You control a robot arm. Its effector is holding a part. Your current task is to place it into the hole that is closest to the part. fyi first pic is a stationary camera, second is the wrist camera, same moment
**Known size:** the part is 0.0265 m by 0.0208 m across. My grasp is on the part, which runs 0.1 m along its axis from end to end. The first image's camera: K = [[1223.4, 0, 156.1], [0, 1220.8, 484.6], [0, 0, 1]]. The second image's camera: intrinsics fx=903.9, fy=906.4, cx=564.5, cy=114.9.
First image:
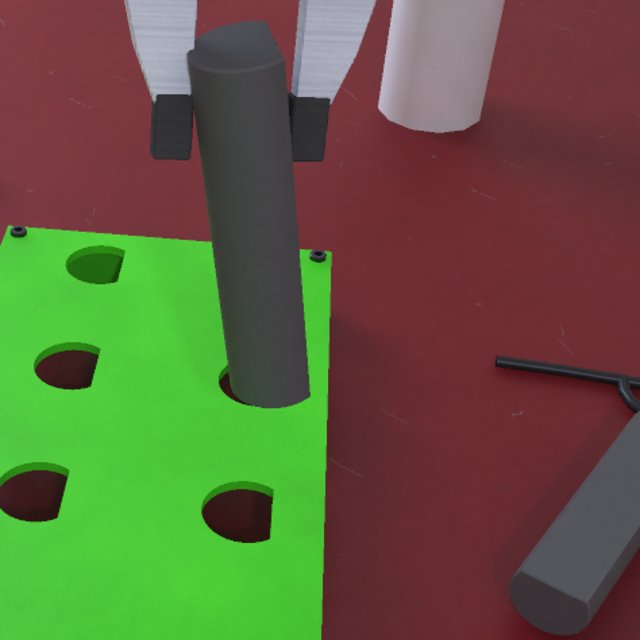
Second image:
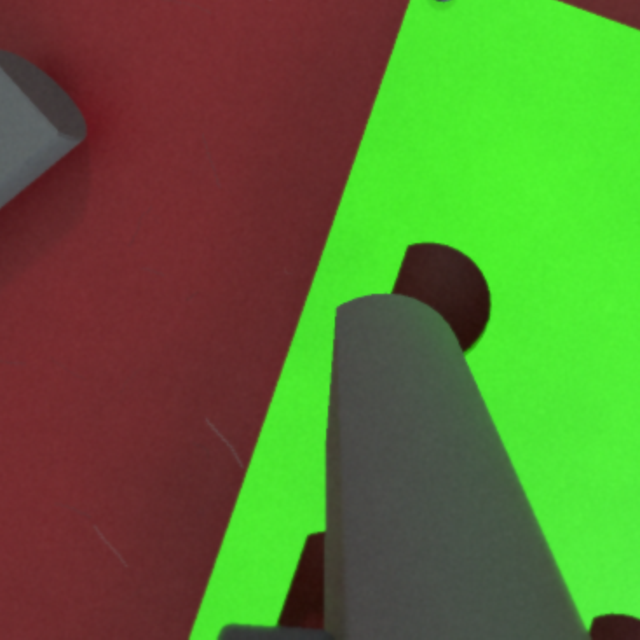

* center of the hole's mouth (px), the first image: x=245, y=511
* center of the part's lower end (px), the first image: x=276, y=380
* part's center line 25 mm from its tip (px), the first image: x=269, y=308
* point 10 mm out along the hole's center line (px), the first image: x=247, y=488
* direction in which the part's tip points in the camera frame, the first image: [0.14, 0.72, 0.68]
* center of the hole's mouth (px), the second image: x=427, y=306
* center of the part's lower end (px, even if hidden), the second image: x=379, y=374
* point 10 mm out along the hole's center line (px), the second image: x=424, y=318
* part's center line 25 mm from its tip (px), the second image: x=389, y=439
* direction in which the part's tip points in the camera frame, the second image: [-0.25, -0.07, 0.96]
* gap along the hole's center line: 54.6 mm
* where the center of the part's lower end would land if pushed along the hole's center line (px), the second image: x=406, y=293
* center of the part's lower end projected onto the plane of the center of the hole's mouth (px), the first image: x=261, y=515

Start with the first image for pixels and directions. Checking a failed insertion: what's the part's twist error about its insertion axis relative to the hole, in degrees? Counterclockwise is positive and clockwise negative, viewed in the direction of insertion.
14°

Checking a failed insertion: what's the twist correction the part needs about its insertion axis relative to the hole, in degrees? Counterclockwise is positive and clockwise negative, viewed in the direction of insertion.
-14°

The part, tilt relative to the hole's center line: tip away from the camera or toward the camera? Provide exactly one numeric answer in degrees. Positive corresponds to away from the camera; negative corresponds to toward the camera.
1

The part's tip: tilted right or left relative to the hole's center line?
right

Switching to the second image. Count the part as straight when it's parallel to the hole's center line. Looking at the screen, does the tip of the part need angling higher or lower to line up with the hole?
Lower

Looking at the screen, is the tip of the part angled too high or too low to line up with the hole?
Too high
